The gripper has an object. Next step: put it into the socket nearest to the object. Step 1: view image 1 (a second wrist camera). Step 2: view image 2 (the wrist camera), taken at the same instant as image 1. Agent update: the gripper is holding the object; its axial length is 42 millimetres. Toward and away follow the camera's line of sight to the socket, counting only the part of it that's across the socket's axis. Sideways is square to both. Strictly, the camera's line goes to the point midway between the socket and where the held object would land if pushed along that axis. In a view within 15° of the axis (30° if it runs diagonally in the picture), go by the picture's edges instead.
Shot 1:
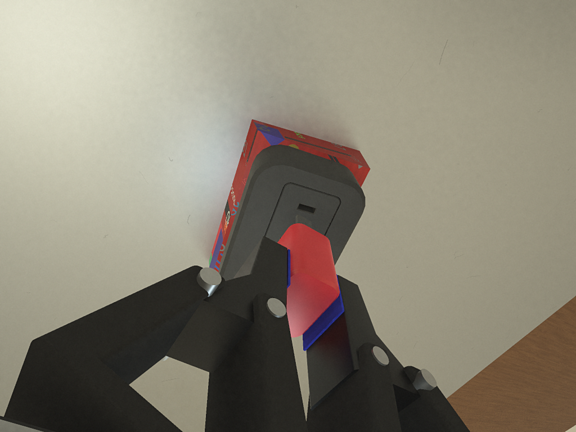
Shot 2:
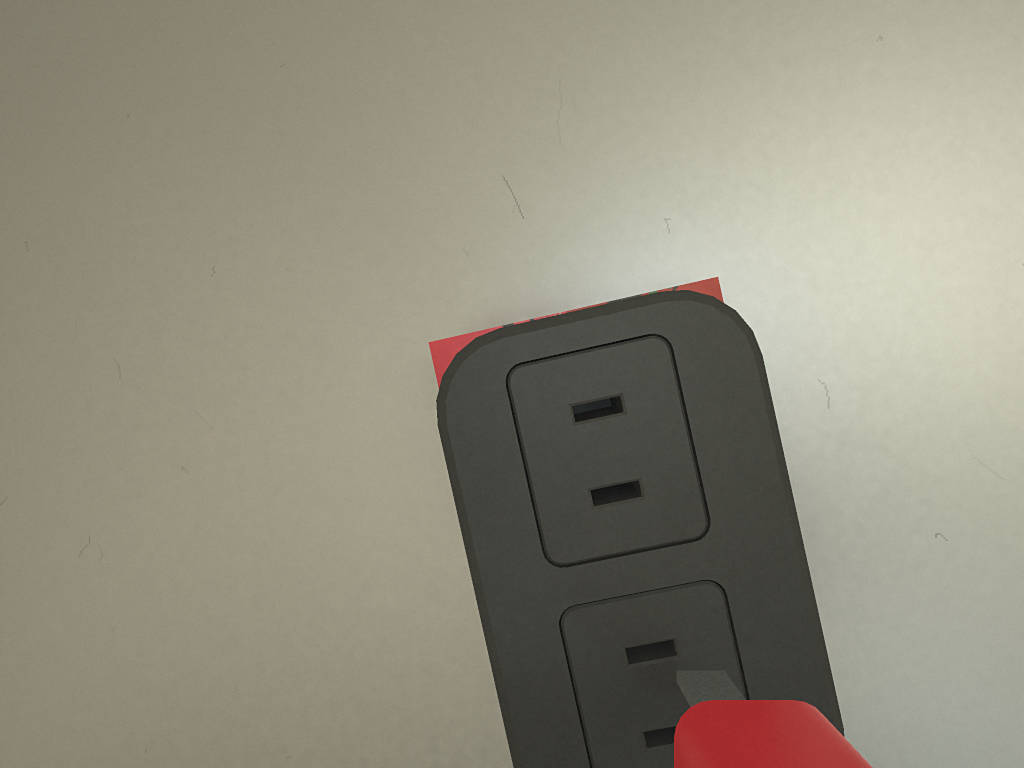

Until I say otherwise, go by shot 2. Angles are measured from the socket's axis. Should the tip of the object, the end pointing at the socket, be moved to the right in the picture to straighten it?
Yes
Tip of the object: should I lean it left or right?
Right.
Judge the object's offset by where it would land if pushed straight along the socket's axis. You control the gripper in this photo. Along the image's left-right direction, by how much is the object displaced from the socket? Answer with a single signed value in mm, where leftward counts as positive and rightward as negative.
-3.6 mm
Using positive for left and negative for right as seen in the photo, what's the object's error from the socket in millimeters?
-3.6 mm
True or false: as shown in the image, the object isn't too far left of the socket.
True
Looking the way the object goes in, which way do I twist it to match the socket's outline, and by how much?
Counterclockwise, 12°
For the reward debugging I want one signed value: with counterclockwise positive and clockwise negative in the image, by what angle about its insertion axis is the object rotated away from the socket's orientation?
-12°
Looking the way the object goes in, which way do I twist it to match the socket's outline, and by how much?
Counterclockwise, 12°
